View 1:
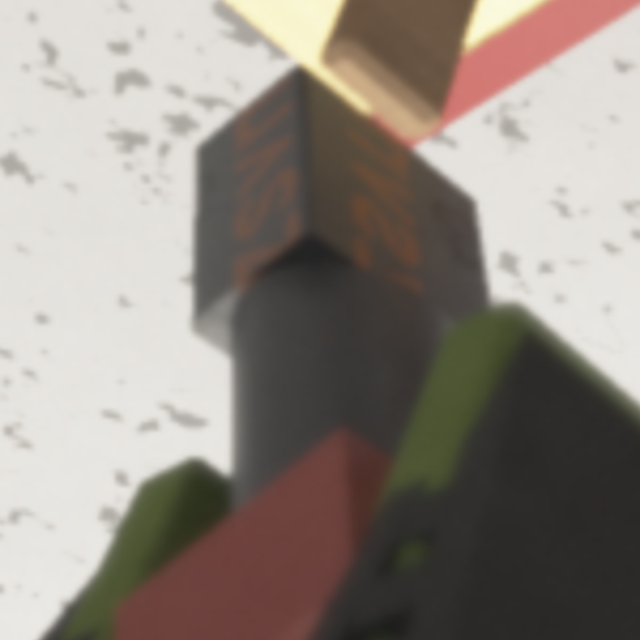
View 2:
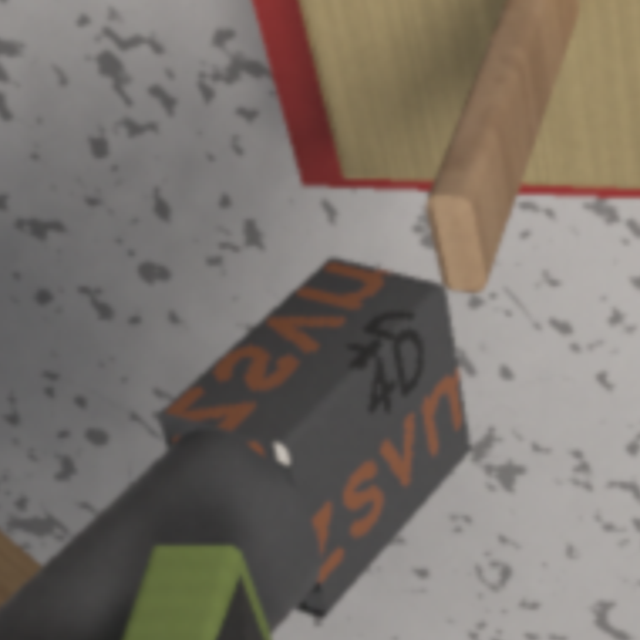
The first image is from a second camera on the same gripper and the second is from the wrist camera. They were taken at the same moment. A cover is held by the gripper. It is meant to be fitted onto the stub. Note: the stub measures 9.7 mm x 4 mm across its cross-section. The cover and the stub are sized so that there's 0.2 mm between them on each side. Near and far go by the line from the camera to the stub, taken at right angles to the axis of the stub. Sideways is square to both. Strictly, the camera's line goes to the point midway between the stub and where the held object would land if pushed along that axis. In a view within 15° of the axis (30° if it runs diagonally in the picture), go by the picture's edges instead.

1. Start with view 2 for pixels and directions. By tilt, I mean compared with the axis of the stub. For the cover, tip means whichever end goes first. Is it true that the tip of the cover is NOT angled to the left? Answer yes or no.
yes

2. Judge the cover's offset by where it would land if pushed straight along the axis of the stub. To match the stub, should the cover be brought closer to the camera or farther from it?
Closer

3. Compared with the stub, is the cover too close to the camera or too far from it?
Too far

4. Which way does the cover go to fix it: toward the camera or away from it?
Toward the camera, 2.0 mm.

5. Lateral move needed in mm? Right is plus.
0.9 mm

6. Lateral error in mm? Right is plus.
-0.9 mm
